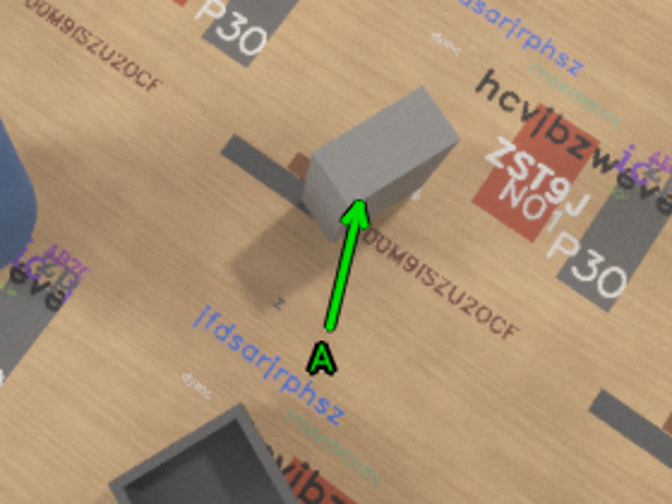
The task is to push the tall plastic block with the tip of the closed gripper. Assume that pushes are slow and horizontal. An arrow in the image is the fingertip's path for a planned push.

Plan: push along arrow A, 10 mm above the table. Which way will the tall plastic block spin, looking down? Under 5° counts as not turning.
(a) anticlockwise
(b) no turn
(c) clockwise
c
